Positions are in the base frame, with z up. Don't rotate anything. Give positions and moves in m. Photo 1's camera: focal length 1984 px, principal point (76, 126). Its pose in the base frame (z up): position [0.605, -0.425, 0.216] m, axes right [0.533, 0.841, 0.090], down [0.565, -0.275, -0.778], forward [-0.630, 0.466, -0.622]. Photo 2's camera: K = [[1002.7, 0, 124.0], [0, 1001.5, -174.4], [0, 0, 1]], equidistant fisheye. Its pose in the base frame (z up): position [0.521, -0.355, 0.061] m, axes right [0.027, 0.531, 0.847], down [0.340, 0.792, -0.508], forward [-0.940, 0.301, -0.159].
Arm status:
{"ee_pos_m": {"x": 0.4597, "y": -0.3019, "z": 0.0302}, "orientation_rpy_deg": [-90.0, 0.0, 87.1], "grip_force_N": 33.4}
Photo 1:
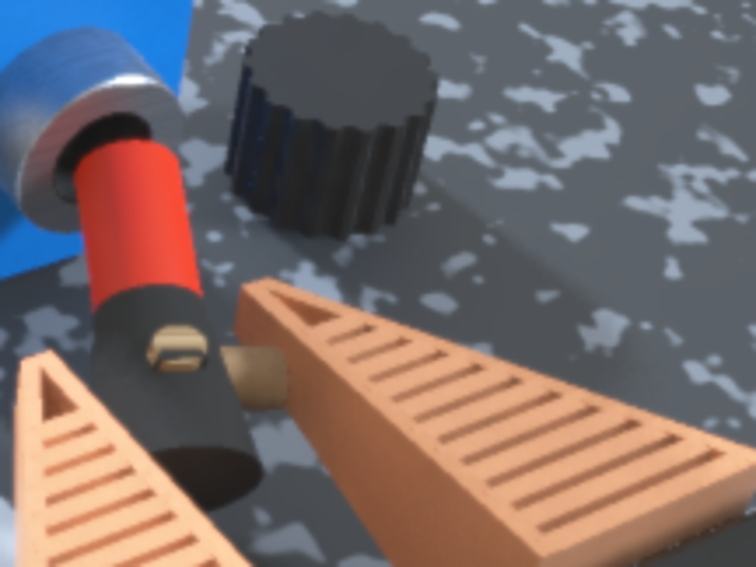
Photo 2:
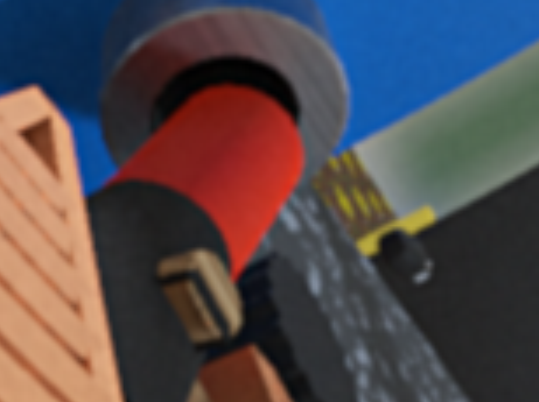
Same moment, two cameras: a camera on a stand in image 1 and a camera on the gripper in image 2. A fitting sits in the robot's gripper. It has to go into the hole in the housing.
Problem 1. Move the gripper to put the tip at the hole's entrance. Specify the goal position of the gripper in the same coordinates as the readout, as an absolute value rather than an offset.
{"x": 0.4563, "y": -0.3036, "z": 0.0300}
